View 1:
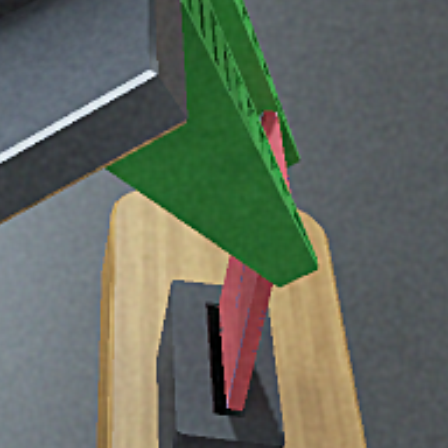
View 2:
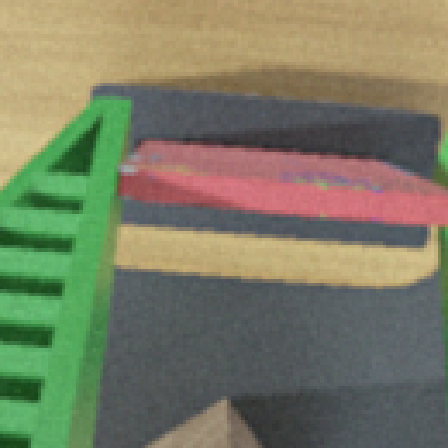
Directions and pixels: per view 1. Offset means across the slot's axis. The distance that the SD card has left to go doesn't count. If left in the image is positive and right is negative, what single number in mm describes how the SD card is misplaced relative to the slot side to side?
-0.7 mm
